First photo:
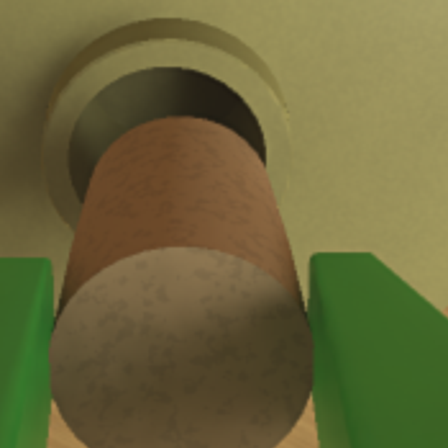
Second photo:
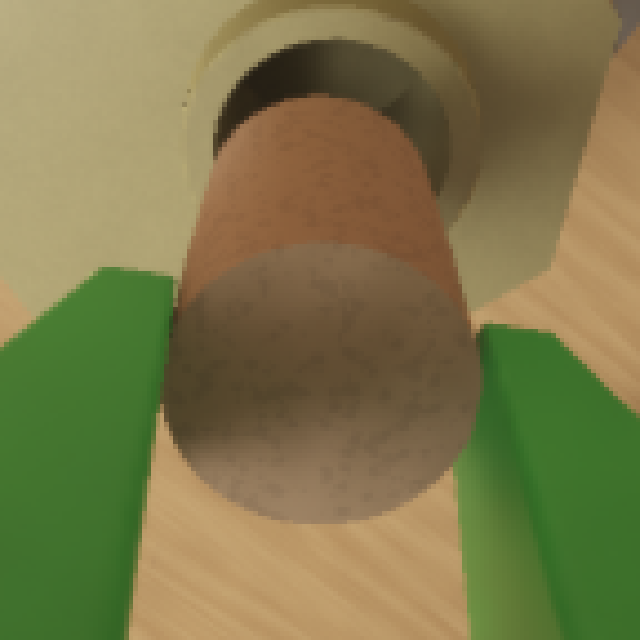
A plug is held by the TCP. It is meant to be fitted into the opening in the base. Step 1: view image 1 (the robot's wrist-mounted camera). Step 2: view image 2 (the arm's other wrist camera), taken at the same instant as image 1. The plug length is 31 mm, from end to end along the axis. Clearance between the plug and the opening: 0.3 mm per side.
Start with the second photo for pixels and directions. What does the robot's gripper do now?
Move the plug 1.5 mm right. Then push it straight in.
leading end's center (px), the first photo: (180,201)
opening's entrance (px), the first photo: (167,159)
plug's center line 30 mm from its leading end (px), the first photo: (181,359)
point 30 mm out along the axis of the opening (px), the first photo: (166,294)
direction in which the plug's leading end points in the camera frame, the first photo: [-0.02, -0.27, 0.96]
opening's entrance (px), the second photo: (332,149)
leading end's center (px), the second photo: (318,198)
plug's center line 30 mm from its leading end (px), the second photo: (321,379)
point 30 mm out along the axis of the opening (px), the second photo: (337,310)
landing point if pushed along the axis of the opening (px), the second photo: (317,147)
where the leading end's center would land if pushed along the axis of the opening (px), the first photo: (179,158)
